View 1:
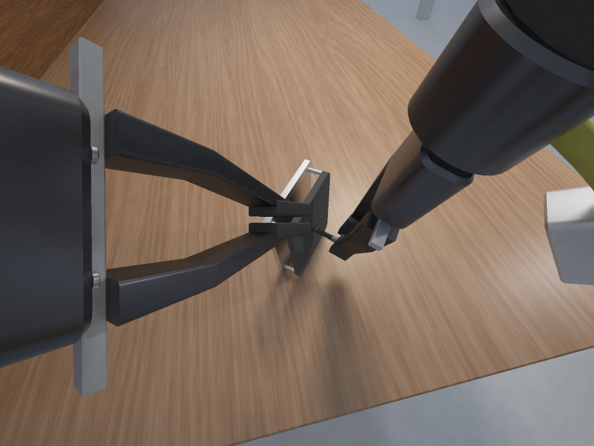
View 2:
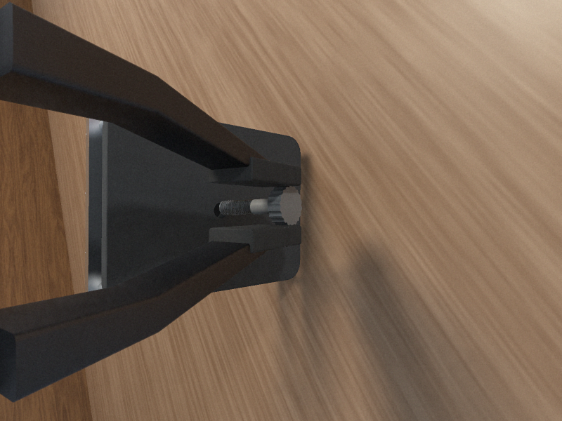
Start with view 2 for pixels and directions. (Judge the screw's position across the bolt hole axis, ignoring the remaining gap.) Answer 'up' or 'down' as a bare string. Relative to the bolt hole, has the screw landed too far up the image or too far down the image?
up

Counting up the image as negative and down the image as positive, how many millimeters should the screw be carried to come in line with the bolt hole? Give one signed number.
+1.4 mm

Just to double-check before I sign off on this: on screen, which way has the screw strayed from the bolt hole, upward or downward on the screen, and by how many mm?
Upward, 1.4 mm

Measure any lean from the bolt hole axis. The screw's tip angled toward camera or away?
toward

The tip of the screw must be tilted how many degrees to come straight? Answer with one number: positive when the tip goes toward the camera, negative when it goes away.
-14°

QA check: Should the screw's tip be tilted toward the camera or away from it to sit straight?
The tip should be tilted 14° away from the camera.
